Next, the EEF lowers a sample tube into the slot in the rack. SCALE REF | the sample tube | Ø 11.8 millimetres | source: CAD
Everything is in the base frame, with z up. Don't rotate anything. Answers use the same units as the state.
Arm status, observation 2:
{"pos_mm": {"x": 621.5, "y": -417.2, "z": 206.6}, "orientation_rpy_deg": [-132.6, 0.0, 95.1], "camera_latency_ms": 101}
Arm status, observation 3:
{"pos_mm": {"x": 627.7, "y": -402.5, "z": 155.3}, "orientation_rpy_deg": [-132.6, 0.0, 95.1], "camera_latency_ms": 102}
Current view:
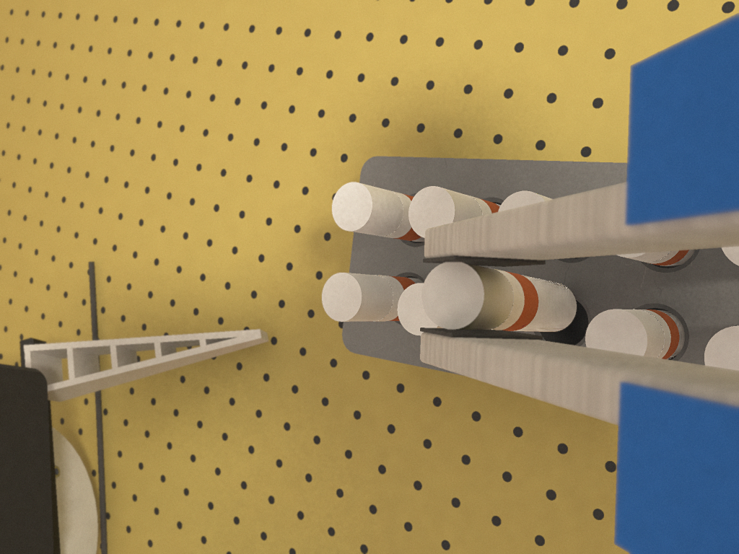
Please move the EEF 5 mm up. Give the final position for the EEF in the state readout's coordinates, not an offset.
{"x": 627.7, "y": -402.5, "z": 160.3}
